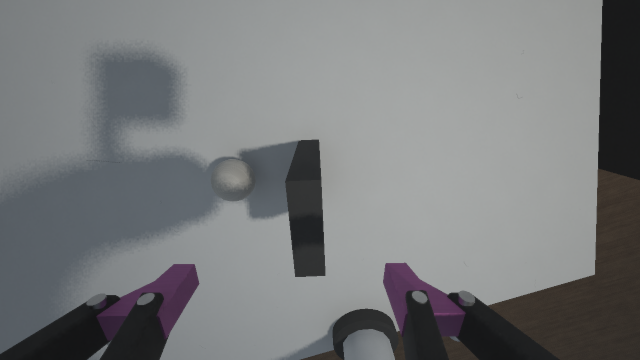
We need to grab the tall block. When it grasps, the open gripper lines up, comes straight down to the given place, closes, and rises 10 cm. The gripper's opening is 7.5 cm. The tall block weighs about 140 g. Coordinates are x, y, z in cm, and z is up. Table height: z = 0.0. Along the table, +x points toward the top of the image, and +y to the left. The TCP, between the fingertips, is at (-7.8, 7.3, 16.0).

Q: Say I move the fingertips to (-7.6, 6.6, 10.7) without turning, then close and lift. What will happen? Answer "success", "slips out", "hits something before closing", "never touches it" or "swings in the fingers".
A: success

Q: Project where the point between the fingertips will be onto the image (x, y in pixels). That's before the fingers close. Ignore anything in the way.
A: (310, 206)

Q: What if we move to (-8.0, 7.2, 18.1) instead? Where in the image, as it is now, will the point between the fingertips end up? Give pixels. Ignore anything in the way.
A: (287, 327)

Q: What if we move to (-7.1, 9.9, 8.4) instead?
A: (264, 185)

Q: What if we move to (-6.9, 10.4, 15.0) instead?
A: (221, 239)

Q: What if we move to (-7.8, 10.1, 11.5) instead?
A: (250, 216)

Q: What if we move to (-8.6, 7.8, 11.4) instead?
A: (291, 226)

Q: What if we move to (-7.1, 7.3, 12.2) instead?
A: (297, 211)

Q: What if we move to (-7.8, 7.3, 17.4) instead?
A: (287, 304)
